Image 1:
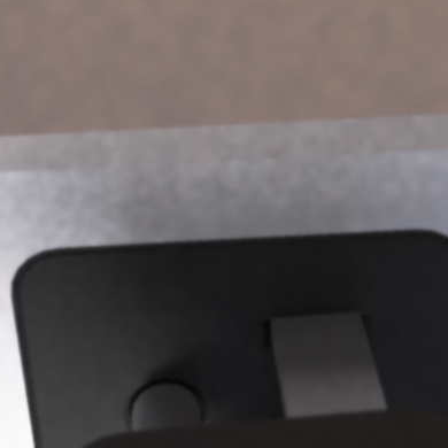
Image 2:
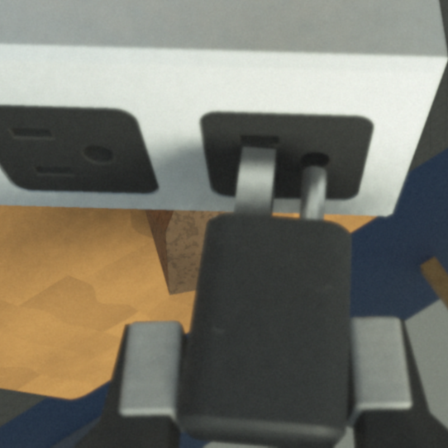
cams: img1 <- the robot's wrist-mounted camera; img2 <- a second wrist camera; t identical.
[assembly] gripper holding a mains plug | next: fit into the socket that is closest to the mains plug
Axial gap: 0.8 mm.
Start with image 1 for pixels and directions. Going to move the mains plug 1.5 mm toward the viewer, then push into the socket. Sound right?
Not yet. That move goes the wrong way. Tilt the mains plug's rear end 3° to the left, pivoting on its tip. Move the mains plug 1.5 mm away from the viewer. Then push it straight in.
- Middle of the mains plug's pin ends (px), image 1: (246, 400)
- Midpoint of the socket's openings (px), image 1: (247, 409)
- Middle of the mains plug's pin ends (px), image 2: (285, 168)
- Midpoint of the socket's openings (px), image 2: (285, 160)
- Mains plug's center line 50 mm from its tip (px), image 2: (261, 431)
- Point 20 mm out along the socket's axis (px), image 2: (283, 251)
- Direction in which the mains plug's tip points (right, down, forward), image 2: [0.08, -0.88, 0.47]
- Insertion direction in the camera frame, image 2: [0.02, -0.86, 0.50]
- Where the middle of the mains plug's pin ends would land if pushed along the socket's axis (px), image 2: (285, 165)
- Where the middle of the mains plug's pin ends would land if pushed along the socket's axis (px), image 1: (246, 392)

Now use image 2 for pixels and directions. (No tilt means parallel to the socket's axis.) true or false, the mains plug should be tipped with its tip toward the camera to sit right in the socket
false

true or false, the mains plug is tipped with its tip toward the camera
true
